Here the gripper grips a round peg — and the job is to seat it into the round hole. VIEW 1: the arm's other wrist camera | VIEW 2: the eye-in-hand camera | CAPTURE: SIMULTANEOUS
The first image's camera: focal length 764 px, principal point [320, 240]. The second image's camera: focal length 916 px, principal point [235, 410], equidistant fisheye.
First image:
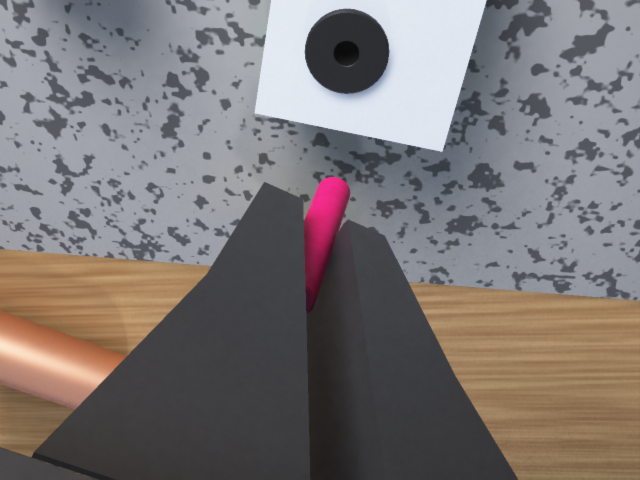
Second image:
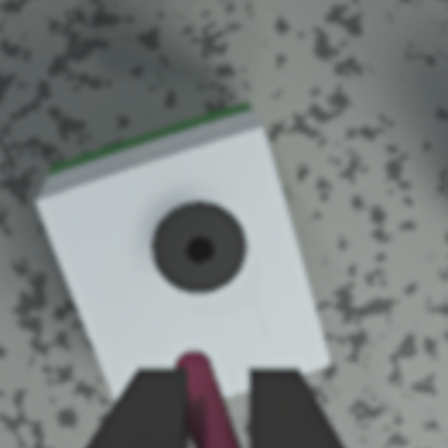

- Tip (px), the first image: [334, 191]
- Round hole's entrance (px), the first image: [346, 53]
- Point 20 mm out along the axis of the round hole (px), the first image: [341, 82]
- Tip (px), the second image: [192, 366]
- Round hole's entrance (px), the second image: [199, 250]
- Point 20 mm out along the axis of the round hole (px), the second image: [204, 286]
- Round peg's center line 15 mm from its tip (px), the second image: [207, 415]
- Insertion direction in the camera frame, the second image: [-0.08, -0.48, 0.87]
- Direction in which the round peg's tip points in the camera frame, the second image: [-0.16, -0.44, 0.88]
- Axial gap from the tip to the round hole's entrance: 59 mm
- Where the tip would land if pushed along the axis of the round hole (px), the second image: [182, 233]
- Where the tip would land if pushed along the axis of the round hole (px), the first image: [352, 74]
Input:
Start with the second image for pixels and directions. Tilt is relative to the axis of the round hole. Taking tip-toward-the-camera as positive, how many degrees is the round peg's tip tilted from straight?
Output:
-2 degrees
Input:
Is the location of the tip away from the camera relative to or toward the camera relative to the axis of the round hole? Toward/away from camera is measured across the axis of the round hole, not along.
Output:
Toward
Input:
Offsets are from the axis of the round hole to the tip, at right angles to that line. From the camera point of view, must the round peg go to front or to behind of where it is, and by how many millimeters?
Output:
To behind, 4 mm
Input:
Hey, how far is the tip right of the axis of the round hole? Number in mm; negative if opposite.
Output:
-3
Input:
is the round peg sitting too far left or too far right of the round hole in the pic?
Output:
too far left
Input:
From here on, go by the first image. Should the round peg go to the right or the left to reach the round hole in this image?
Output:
The left
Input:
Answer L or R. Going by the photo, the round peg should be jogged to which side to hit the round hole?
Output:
L
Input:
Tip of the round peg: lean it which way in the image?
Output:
Left
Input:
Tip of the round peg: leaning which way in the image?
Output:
Right
